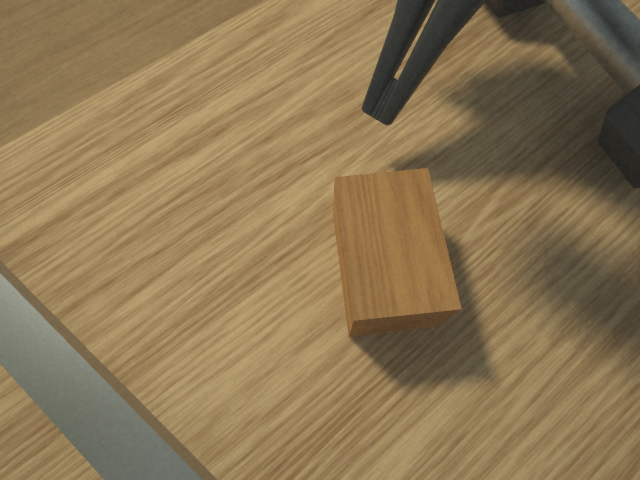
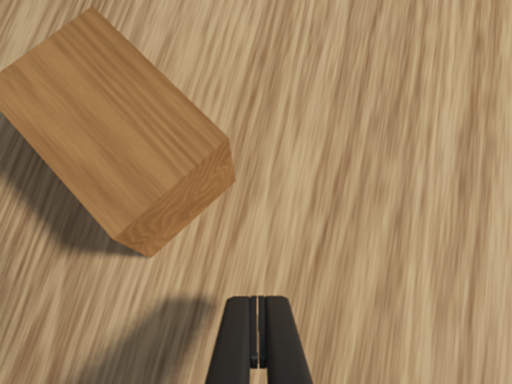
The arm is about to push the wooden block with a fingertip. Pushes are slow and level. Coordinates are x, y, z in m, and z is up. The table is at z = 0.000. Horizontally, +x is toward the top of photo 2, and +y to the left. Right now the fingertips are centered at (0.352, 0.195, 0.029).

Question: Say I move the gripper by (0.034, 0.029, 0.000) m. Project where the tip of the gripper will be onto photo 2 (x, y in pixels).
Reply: (159, 184)

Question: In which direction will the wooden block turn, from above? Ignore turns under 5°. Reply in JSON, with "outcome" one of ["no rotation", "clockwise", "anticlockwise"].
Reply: {"outcome": "no rotation"}

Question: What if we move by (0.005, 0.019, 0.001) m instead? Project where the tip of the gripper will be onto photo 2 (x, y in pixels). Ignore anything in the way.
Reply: (188, 280)

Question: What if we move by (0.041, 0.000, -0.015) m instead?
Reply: (257, 176)

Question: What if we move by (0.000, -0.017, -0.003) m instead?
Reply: (319, 300)

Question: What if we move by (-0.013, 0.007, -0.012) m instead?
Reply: (232, 348)

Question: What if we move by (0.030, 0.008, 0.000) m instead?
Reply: (231, 197)

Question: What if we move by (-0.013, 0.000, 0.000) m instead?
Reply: (257, 351)
